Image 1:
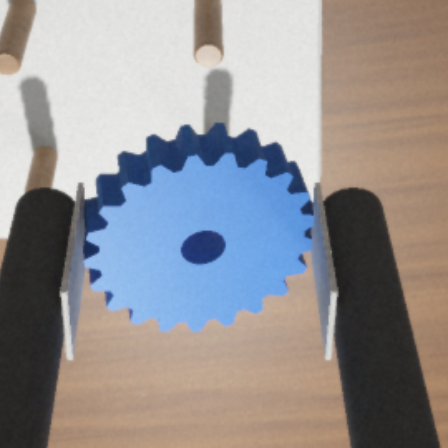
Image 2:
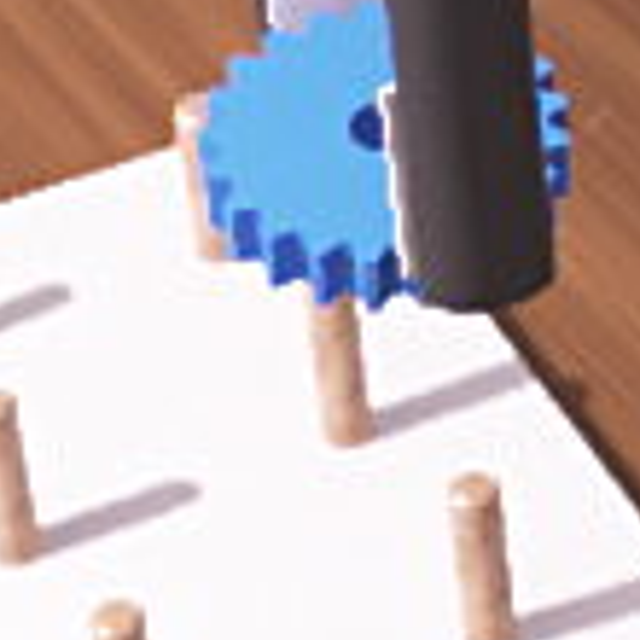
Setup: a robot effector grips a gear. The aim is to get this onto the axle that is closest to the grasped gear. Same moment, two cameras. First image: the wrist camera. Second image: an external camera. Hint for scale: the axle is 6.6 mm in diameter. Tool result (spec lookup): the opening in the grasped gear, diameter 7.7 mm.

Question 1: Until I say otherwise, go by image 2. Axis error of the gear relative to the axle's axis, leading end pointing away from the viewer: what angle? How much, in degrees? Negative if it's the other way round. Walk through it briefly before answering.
If it were straight, the gear would be seen about 54° from end-on
It's seen about 45° from end-on
Its back end leans 54 - 45 = 9° toward the viewer, so its leading end points away from the viewer
Final answer: 9
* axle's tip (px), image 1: (208, 55)
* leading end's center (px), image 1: (195, 214)
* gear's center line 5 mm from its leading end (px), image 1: (200, 234)
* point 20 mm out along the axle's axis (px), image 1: (209, 112)
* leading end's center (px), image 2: (386, 179)
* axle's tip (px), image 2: (472, 484)
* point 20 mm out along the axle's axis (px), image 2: (456, 345)
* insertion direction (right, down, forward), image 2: [0.08, 0.85, 0.52]
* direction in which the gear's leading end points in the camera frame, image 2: [0.03, 0.76, 0.65]
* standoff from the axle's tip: 43.0 mm
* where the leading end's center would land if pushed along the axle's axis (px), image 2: (424, 484)
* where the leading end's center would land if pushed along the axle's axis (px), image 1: (196, 74)
